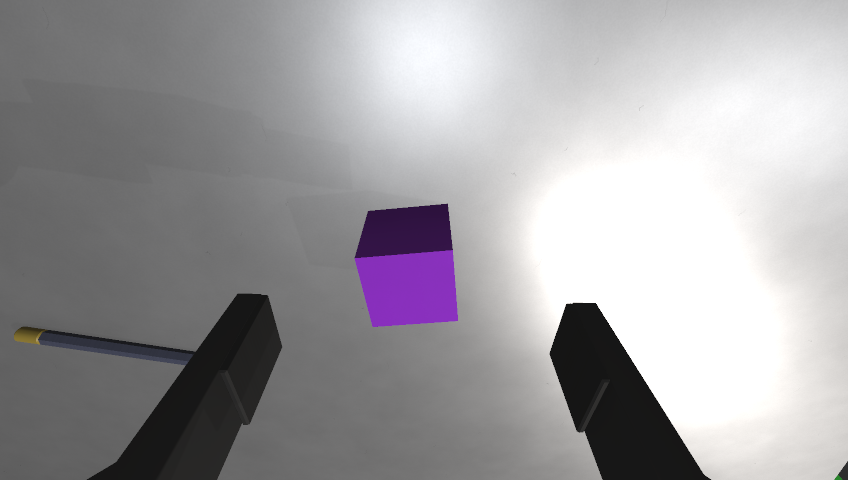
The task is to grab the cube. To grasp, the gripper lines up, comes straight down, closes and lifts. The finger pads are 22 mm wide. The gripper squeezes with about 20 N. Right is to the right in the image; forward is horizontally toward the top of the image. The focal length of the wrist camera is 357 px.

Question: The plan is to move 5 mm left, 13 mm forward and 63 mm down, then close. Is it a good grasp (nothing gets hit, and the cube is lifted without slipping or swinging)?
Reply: No

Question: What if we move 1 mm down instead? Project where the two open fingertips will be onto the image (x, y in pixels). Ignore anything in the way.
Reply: [277, 319] and [555, 326]

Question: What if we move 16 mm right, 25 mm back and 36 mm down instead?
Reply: [357, 301] and [556, 306]

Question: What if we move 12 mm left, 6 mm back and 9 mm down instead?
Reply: [254, 315] and [510, 322]

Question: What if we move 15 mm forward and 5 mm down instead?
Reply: [269, 271] and [562, 279]

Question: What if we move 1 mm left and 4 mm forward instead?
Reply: [270, 312] and [556, 319]

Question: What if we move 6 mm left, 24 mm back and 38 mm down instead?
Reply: [307, 296] and [505, 302]

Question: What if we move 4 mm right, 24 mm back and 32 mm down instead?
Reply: [327, 305] and [531, 310]
